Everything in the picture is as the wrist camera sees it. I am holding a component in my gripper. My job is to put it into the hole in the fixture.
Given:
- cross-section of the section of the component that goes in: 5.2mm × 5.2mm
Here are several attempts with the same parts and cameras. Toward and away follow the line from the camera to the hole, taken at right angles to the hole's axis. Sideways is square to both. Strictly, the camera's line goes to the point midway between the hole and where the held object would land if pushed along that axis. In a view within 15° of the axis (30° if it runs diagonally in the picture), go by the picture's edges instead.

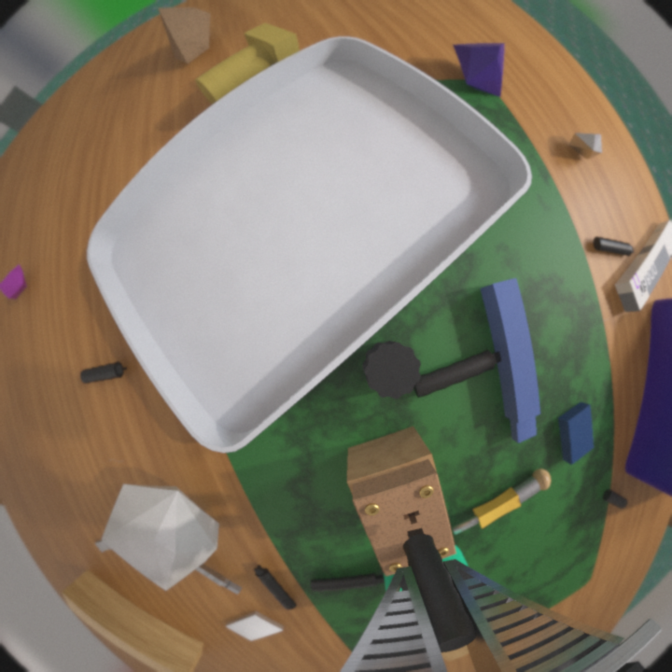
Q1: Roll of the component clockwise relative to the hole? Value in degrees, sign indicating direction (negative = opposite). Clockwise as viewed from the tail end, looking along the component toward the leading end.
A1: 10

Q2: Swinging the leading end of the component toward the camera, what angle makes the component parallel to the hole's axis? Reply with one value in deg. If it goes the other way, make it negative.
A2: 0

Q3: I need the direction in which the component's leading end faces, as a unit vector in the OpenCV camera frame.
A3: [0.01, 0.01, 1.00]

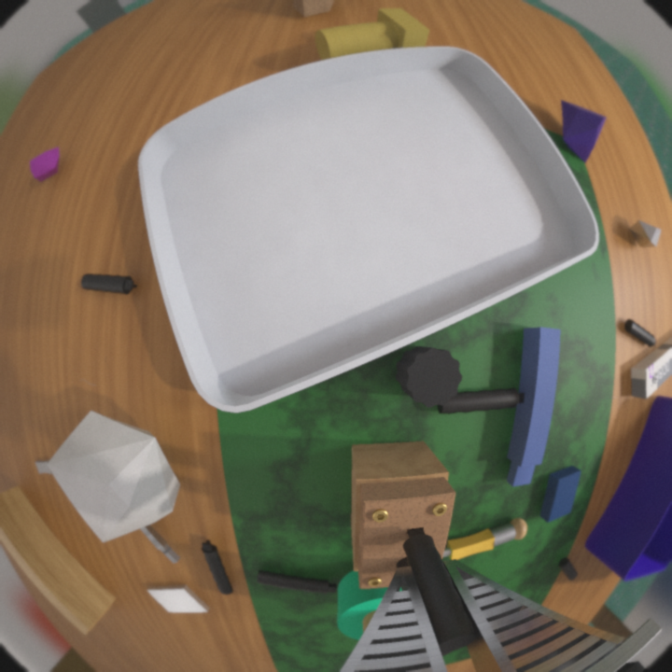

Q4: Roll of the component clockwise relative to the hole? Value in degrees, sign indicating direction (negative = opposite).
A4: 0

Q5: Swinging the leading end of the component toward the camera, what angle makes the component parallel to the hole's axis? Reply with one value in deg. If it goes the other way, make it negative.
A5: 0

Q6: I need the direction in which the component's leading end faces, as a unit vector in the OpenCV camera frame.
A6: [0.01, 0.01, 1.00]

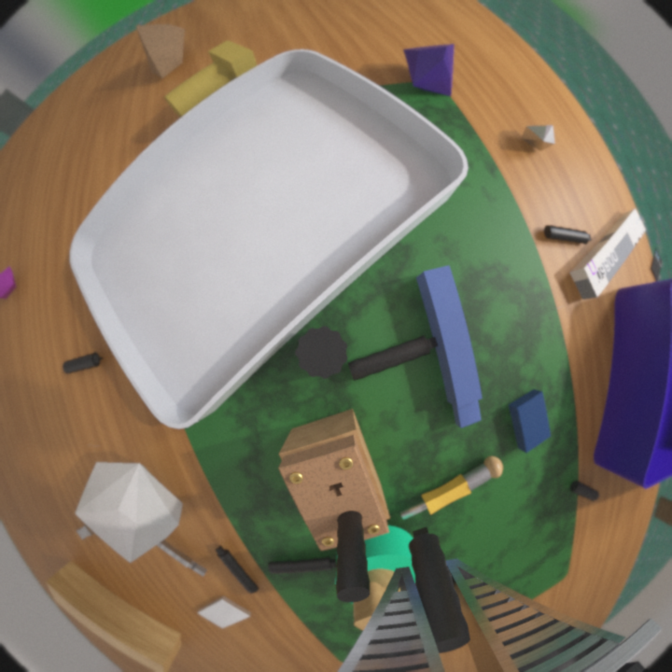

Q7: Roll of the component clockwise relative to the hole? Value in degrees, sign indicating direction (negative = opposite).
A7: 0

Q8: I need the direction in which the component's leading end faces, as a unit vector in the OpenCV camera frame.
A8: [0.09, 0.00, 1.00]

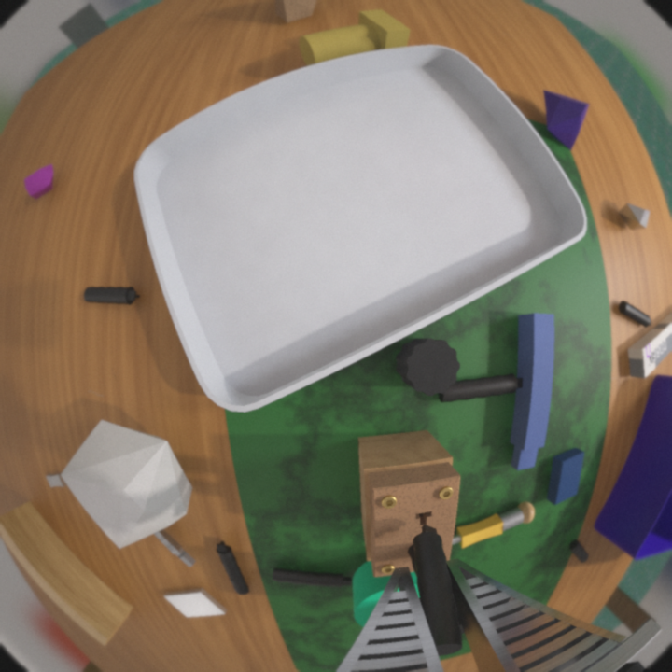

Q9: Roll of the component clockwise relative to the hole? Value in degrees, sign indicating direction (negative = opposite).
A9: 33

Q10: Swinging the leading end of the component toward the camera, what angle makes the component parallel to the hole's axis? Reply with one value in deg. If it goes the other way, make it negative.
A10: -2

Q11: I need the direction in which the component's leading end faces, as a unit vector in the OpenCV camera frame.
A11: [0.14, -0.08, 0.99]

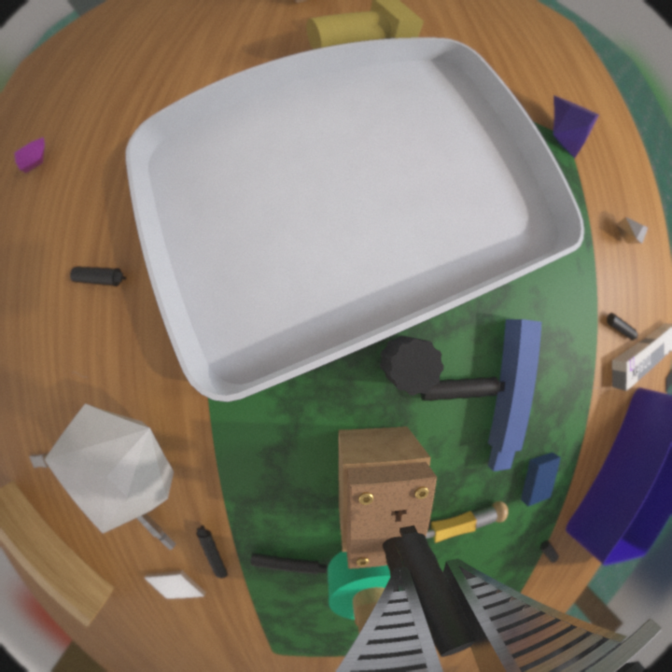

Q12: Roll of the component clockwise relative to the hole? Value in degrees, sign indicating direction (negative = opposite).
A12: 0

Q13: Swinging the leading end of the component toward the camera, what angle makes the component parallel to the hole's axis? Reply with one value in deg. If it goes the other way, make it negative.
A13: -7

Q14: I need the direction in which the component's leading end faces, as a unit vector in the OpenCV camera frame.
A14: [-0.11, -0.16, 0.98]

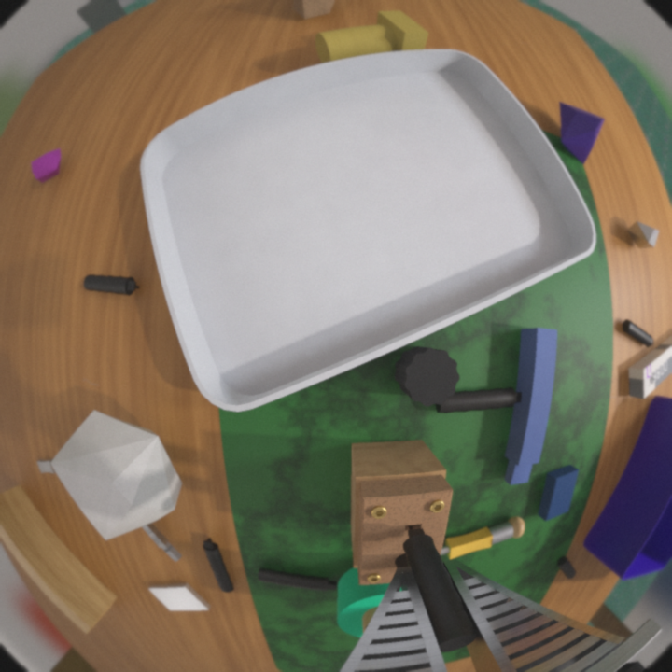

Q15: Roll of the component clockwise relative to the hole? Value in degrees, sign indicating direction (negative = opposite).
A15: 0

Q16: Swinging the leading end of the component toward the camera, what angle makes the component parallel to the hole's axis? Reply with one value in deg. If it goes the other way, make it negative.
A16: 0

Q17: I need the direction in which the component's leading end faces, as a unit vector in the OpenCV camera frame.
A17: [0.01, 0.00, 1.00]

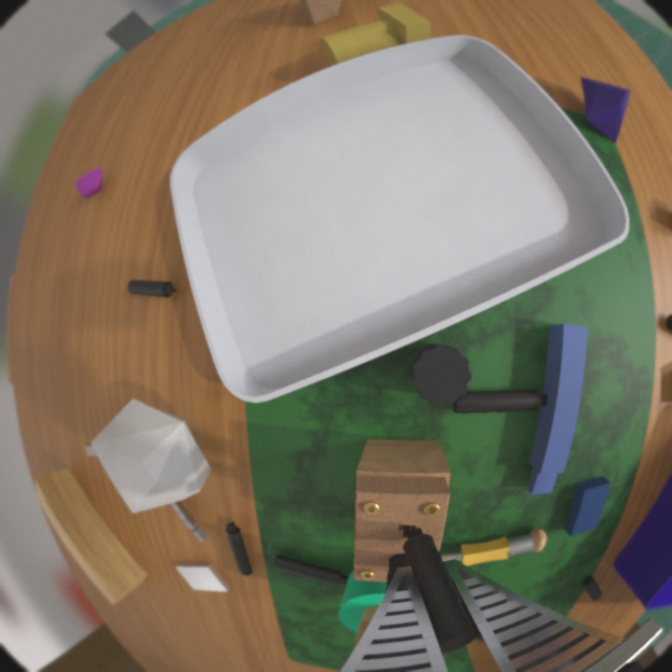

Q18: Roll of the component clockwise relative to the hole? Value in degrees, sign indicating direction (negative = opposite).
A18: -18

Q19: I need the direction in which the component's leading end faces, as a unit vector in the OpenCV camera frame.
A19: [0.01, 0.01, 1.00]

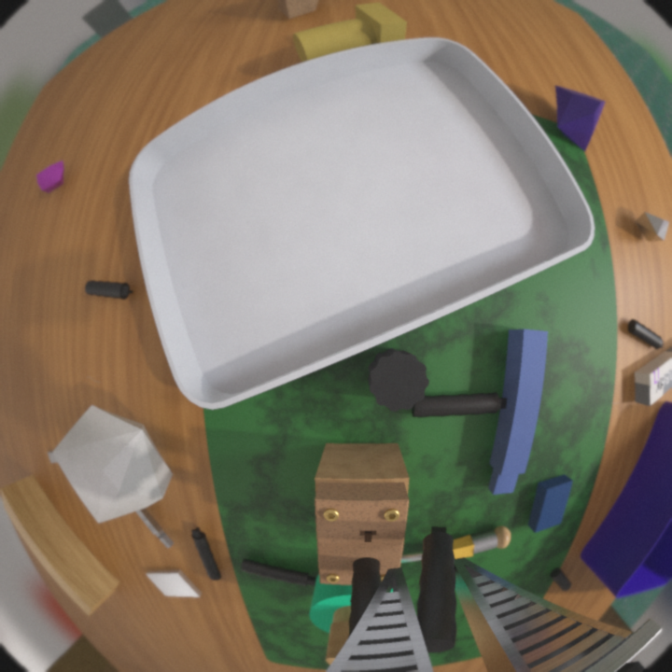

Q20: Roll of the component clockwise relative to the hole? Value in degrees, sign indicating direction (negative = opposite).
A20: 0

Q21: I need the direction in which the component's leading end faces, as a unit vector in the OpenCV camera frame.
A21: [0.29, -0.02, 0.96]
